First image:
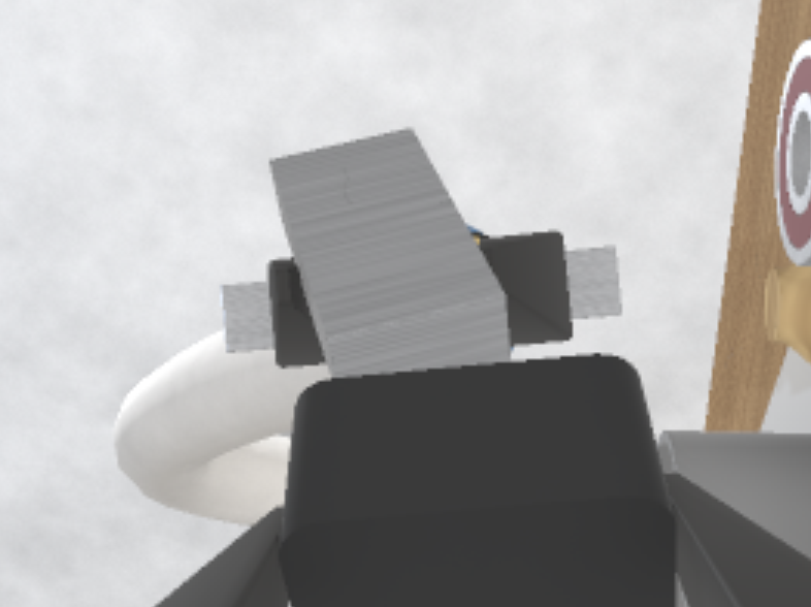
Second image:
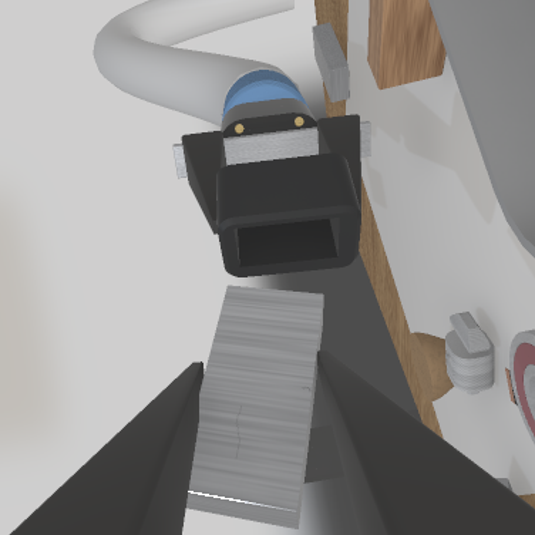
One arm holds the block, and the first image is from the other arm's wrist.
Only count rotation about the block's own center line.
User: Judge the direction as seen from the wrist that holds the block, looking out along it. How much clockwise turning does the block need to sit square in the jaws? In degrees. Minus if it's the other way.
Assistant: 0
